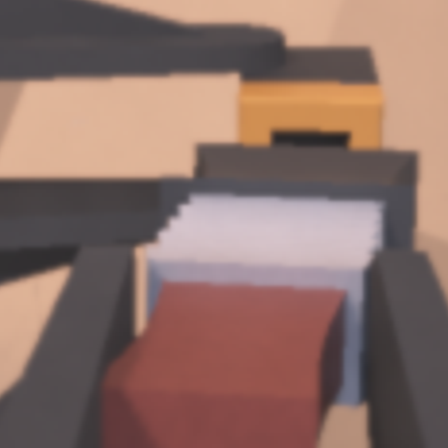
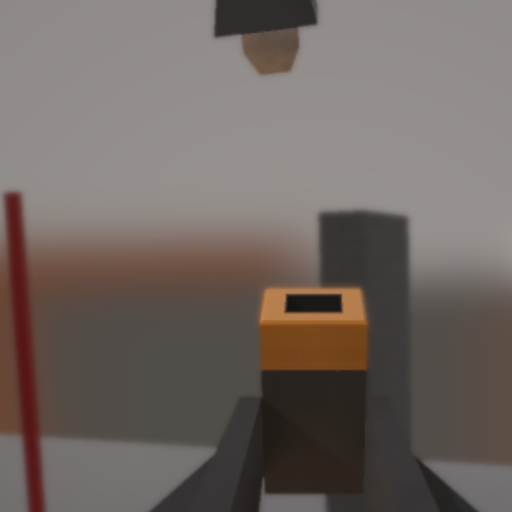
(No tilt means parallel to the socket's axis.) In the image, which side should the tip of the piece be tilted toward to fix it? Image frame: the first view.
Left

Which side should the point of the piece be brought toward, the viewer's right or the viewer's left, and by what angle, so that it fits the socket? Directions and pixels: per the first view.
The viewer's left, 5°

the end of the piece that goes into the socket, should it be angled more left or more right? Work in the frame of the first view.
left

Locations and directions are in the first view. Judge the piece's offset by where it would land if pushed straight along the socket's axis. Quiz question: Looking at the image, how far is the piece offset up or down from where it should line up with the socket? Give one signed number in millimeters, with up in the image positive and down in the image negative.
+4.2 mm

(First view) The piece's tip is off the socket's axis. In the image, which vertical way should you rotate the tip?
Up

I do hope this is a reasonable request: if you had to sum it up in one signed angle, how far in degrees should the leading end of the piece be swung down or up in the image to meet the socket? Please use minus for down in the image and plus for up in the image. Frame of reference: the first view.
+7°

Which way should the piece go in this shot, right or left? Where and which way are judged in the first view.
It should go right.

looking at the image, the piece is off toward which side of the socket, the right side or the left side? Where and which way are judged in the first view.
the left side
